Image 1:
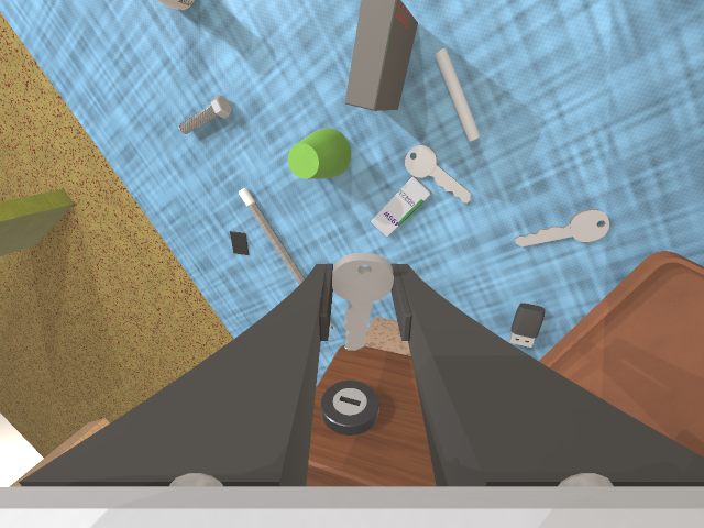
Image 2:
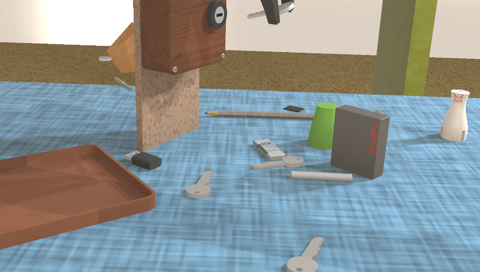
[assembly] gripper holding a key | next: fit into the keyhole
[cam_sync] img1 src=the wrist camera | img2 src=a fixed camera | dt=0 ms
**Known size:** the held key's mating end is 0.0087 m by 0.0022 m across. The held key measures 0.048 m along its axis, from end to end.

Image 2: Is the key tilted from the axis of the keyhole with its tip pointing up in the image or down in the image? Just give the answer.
down

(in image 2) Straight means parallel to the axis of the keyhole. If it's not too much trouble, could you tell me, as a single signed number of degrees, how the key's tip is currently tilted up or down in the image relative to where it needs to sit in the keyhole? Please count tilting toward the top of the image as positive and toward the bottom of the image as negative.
-14°

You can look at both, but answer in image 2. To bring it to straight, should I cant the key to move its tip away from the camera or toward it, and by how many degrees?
Tip toward the camera, 13°

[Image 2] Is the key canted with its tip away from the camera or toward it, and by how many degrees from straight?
Tip away from the camera, 13°

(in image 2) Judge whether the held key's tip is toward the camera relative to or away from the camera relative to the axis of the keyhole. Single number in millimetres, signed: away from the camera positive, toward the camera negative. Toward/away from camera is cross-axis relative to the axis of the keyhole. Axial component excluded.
-1.9

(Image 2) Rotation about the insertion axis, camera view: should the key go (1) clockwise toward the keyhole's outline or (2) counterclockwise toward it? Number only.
1

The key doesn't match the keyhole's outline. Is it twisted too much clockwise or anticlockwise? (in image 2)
anticlockwise

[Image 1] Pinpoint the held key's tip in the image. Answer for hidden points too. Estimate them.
(351, 347)

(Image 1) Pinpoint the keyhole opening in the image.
(349, 401)

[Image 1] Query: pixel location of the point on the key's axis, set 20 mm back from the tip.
(356, 316)

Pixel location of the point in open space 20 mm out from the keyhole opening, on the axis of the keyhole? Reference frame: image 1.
(349, 365)

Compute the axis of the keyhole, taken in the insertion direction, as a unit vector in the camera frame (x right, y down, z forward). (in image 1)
[0.00, 0.90, 0.44]

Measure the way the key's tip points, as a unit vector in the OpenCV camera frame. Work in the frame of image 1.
[-0.08, 0.71, 0.70]

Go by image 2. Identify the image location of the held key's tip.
(248, 16)

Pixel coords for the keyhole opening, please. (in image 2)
(219, 14)

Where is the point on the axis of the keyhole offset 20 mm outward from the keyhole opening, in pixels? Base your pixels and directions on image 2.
(238, 17)

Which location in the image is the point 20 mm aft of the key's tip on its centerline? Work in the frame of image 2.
(265, 12)

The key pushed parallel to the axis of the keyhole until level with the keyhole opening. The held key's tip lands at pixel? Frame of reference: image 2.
(218, 12)

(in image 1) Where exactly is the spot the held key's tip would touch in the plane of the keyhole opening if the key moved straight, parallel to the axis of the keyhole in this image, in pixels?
(351, 405)
